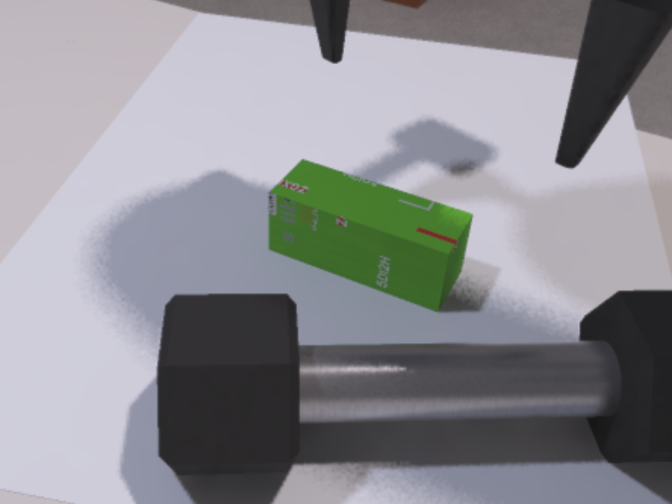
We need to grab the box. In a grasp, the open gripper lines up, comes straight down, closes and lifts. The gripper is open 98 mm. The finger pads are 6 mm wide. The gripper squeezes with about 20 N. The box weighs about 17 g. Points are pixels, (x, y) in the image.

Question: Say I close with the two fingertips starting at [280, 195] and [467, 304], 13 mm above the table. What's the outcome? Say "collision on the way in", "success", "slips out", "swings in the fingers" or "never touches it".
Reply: success
